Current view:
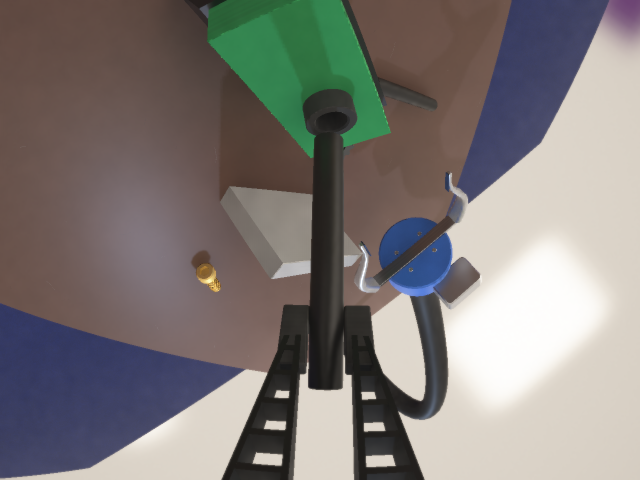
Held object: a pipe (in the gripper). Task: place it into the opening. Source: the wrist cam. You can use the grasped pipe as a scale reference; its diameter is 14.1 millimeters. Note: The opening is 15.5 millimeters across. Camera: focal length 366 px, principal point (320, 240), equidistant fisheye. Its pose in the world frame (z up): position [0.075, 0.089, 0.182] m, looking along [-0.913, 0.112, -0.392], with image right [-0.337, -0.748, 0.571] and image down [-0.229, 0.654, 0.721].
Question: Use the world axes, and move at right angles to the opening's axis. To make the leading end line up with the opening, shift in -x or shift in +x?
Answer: +x
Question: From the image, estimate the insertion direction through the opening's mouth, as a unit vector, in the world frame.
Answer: [0.00, -0.46, -0.89]
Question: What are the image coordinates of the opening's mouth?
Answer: (331, 122)
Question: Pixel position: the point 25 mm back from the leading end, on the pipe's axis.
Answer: (328, 186)
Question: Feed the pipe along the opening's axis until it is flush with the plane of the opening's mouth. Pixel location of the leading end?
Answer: (327, 132)
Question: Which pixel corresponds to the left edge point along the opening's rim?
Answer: (315, 126)
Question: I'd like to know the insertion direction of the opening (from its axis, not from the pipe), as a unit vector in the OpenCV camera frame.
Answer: [-0.16, -0.94, 0.30]
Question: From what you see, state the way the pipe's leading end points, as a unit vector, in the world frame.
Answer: [-0.06, -0.60, -0.79]
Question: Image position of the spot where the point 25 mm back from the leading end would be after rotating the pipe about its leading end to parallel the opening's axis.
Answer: (338, 186)
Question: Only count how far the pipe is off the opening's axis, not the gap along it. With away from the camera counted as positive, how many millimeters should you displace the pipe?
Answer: -7 mm
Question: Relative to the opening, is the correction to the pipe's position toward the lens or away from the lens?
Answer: Toward the lens
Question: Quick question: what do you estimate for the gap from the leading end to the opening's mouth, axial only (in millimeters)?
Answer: 5
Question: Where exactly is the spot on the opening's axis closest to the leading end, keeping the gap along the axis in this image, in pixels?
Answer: (333, 130)
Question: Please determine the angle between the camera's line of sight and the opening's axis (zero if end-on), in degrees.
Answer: 55.1
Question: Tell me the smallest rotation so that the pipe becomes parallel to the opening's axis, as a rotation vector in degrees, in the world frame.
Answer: [10, -3, 1]
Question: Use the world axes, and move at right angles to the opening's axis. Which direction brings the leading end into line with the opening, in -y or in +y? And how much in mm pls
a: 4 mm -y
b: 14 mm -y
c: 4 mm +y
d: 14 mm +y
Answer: a
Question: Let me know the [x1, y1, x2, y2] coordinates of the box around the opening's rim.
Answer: [315, 113, 347, 132]
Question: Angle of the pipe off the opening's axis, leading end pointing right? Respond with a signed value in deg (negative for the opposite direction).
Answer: 10.4
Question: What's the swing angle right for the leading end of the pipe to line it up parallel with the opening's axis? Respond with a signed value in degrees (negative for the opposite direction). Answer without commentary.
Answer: -10.4
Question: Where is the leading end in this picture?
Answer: (328, 140)
